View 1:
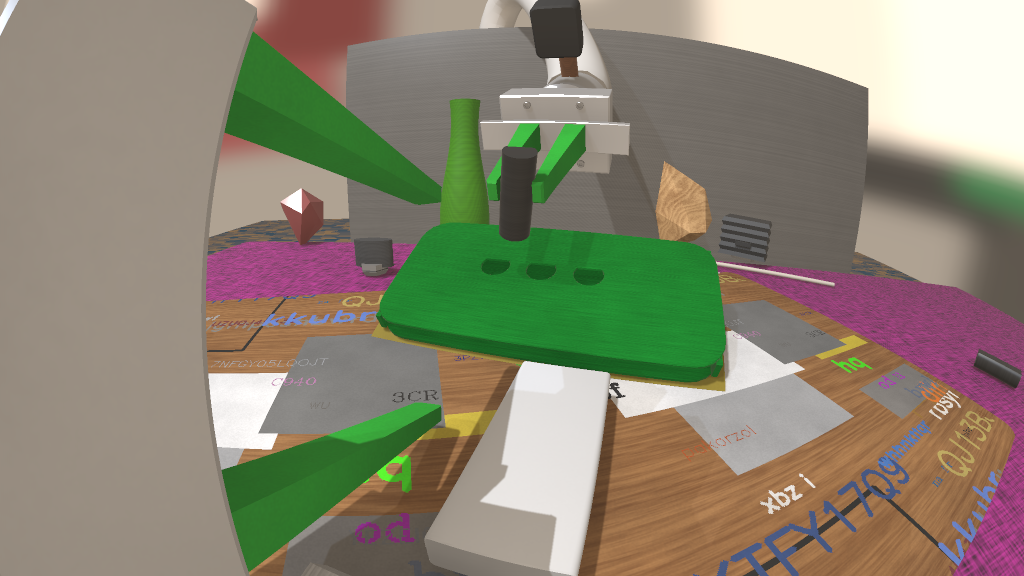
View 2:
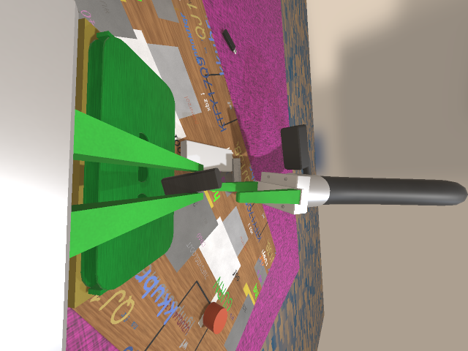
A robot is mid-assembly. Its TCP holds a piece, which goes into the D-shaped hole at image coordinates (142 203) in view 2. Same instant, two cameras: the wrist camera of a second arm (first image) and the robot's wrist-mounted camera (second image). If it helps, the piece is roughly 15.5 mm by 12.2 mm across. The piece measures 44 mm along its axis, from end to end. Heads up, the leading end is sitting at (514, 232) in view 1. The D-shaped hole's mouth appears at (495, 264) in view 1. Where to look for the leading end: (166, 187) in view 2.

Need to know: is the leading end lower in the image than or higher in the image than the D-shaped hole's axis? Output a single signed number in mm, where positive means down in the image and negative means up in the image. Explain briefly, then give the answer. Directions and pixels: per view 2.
Leading end at (166, 187), D-shaped hole at (142, 203)
Gap along the axis ≈ 22.4 mm
Pushed straight in, it lands at (141, 187)
Its miss has a component of 16.0 px up in the image
Scale that way ≈ 1.23 px/mm
Offset = 16.0 / 1.23 = 13.0 mm
Answer: -13.0
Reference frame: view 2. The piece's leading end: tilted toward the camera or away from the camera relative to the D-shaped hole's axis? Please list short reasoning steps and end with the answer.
Leading end at (166, 187)
30 mm back along its center line: (201, 181)
If it were straight, that would be at (202, 187)
The difference has a component of 1.0 px toward the camera
At about 0.5 px/mm, that's 1.0 / 0.5 = 2.0 mm
Its back end leans asin(2.0 / 30) = 4° that way, so its leading end points away from the camera
Answer: Away
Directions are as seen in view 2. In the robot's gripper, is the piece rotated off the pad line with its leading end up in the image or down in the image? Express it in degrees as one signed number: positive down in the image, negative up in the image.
9
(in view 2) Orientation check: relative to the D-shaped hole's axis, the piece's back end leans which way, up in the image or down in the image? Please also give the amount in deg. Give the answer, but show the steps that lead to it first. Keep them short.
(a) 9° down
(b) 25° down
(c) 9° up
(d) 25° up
Leading end at (166, 187)
30 mm back along its center line: (201, 181)
If it were straight, that would be at (202, 187)
The difference has a component of 6.2 px up in the image
At about 1.32 px/mm, that's 6.2 / 1.32 = 4.7 mm
Its back end leans asin(4.7 / 30) = 9° that way, so its leading end points down in the image
Answer: c
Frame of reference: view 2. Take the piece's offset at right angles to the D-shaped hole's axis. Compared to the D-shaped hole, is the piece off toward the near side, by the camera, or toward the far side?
Toward the near side, 2.1 mm.
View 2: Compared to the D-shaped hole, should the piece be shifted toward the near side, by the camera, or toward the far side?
Toward the far side, 2.1 mm.
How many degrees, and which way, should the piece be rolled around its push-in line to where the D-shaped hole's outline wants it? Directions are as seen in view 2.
14° clockwise.
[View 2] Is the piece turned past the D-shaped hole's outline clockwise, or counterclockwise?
counterclockwise
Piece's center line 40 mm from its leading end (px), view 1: (519, 158)
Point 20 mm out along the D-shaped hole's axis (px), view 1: (489, 235)
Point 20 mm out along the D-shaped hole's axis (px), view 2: (164, 203)
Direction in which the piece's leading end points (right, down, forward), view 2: [-0.96, 0.17, 0.22]
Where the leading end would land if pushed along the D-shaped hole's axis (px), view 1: (519, 265)
